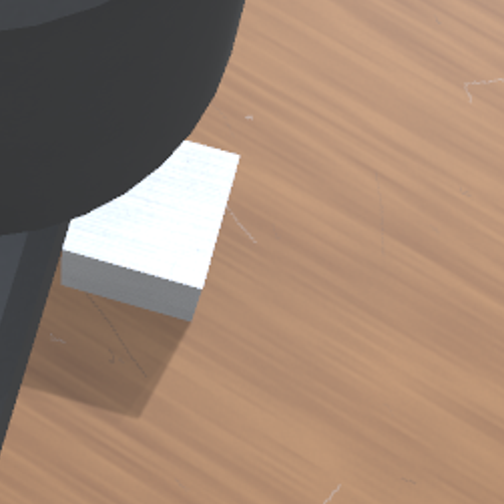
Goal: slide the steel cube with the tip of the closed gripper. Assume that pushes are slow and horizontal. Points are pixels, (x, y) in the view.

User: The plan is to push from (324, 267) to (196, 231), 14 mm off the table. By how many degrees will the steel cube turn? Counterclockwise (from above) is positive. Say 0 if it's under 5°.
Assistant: 0
